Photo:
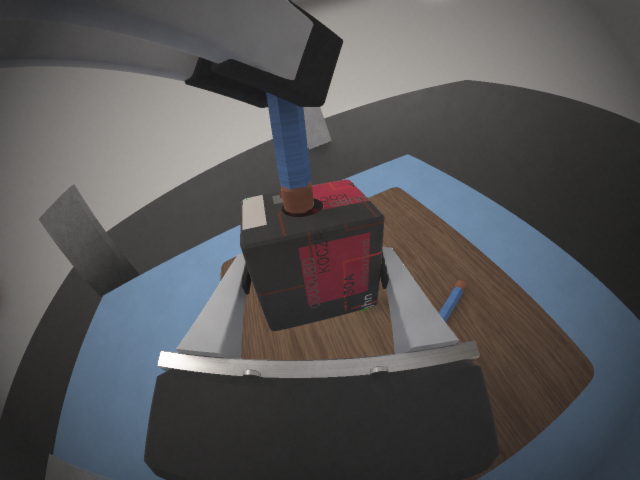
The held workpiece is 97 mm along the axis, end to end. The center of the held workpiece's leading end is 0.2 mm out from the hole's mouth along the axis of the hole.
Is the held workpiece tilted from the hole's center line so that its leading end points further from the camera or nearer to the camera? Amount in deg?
0°

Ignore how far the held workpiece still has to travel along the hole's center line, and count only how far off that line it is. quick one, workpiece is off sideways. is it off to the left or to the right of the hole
to the left

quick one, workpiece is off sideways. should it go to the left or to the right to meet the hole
to the right

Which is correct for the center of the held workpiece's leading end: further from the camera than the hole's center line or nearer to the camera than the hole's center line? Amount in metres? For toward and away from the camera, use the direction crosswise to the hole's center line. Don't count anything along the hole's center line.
0.0015 m nearer

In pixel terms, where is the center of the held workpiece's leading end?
[299, 208]

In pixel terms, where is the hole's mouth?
[302, 206]

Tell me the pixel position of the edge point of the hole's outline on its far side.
[301, 197]

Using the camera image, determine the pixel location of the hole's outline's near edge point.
[304, 216]

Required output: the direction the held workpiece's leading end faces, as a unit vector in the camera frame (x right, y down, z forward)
[0.08, 0.81, 0.58]

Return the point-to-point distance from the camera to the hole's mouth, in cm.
9.3 cm

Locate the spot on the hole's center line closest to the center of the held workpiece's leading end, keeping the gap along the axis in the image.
[302, 205]

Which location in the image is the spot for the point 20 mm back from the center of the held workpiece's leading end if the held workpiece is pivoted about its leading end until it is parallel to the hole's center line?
[291, 153]

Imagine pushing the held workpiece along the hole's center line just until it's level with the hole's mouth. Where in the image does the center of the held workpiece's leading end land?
[299, 208]
